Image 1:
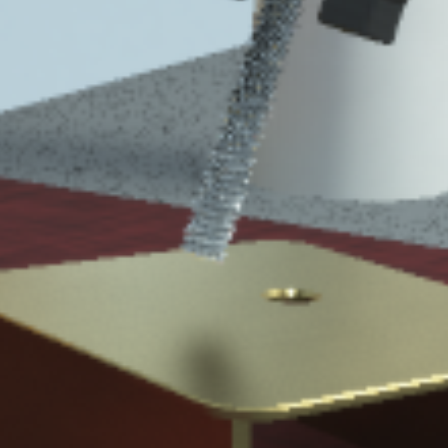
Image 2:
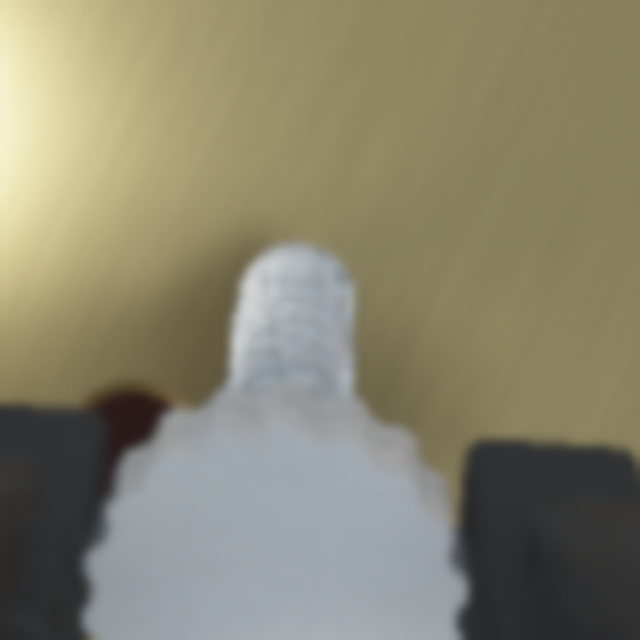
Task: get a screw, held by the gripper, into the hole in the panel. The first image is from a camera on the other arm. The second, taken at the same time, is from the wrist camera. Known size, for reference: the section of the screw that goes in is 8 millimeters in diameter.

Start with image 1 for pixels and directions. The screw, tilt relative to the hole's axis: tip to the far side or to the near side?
Near side
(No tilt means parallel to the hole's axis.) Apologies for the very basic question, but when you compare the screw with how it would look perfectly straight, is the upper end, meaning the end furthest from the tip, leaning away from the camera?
Yes
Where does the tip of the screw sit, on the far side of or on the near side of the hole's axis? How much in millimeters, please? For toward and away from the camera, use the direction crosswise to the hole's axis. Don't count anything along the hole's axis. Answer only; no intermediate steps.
Near side, 5.4 mm
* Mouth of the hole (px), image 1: (291, 296)
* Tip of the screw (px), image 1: (201, 256)
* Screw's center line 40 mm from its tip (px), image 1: (275, 24)
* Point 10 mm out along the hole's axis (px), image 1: (293, 237)
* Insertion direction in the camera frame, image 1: [-0.05, 0.99, 0.16]
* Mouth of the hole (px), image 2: (134, 447)
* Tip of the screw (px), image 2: (297, 294)
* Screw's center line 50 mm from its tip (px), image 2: (276, 574)
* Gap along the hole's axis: 7.4 mm
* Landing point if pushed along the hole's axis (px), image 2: (280, 287)
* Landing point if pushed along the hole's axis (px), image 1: (200, 300)
